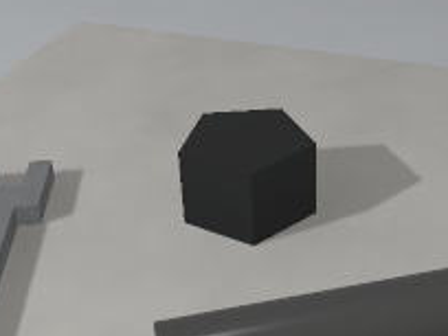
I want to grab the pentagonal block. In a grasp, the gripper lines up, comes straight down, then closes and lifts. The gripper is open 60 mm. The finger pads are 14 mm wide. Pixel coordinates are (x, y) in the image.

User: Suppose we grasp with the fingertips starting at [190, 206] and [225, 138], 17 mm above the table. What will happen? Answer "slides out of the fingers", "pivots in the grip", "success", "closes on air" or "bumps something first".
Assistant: success
